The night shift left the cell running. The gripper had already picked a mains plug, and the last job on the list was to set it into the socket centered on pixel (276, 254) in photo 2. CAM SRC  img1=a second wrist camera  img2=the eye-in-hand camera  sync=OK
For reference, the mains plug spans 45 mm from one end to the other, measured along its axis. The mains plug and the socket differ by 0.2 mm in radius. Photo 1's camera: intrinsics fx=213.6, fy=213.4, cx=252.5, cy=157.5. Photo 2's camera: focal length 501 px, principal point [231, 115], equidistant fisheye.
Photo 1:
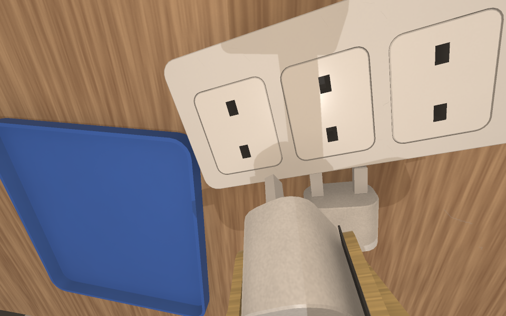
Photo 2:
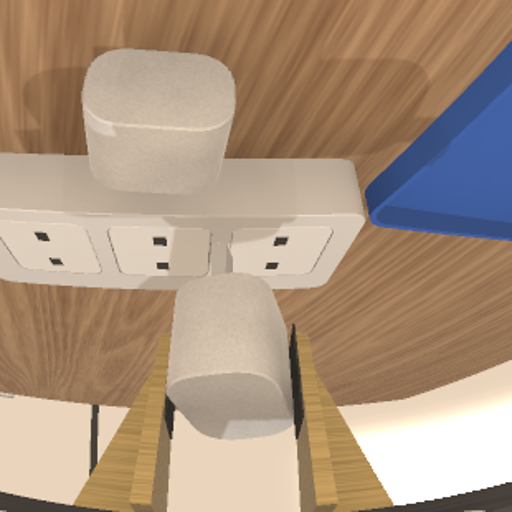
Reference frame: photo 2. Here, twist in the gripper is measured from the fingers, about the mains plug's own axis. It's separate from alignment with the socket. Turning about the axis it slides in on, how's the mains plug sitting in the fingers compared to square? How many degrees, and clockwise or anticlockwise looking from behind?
16.3 degrees anticlockwise
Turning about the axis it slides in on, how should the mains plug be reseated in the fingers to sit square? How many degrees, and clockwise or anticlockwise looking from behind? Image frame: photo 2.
16.3 degrees clockwise
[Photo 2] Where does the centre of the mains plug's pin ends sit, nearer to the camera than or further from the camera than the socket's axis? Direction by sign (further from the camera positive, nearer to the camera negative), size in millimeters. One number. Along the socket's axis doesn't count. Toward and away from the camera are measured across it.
-29
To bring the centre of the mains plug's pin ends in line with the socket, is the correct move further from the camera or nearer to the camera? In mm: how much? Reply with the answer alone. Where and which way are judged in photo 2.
29 mm further
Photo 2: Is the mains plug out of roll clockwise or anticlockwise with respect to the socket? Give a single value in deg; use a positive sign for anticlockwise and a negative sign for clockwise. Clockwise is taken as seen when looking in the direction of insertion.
20.3
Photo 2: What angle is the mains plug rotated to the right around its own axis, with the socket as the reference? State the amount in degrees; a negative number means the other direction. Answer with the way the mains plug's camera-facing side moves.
-20.3
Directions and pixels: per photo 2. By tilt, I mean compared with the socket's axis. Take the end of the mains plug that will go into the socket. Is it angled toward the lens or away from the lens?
Away from the lens
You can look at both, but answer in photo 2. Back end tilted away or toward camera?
toward
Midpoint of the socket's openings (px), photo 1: [238, 130]
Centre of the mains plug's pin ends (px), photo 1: [287, 193]
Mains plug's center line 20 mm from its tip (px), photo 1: [294, 238]
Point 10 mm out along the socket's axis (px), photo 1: [233, 137]
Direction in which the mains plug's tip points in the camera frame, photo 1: [0.00, -0.66, 0.75]
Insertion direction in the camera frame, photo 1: [0.16, -0.39, 0.91]
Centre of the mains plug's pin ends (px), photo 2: [233, 275]
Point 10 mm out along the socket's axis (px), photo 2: [278, 279]
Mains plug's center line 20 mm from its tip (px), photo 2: [233, 329]
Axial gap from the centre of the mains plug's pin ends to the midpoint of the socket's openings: 19 mm
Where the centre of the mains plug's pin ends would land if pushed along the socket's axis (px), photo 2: [231, 220]
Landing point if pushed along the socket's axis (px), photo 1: [288, 173]
